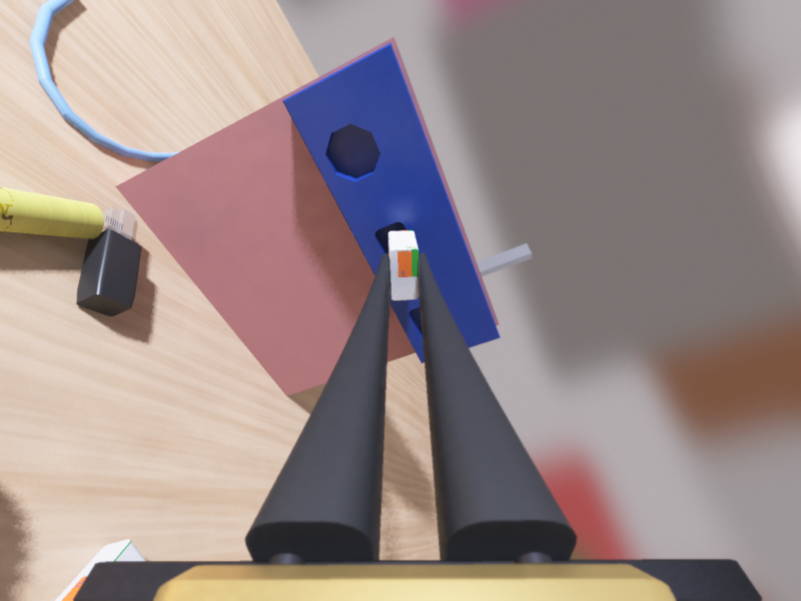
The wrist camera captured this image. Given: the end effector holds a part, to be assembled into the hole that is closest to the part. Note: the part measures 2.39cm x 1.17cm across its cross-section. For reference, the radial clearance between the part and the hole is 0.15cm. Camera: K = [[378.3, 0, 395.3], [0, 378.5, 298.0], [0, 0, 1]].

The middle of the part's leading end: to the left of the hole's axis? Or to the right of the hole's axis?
right
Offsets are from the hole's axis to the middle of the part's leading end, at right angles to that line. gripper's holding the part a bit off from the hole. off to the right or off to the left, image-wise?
to the right
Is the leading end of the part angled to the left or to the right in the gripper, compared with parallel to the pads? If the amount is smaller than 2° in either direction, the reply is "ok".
left
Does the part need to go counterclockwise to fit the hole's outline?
Yes
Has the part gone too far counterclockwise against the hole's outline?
No
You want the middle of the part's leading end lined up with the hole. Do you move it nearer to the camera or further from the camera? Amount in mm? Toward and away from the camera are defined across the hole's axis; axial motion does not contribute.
further, 0.6 mm
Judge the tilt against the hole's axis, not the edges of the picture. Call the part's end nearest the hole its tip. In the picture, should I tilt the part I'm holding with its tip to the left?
No
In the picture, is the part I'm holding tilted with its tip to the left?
Yes
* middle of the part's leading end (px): x=401, y=255
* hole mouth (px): x=398, y=250
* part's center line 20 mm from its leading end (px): x=404, y=275
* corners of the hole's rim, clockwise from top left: x=372, y=232, x=401, y=219, x=423, y=268, x=396, y=278
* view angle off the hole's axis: 24°
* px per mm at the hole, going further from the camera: 1.9
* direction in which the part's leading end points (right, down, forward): [-0.04, -0.50, 0.86]
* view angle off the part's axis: 24°
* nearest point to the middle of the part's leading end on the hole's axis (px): x=398, y=256
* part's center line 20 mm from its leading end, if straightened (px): x=401, y=275
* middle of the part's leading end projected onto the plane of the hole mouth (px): x=401, y=249
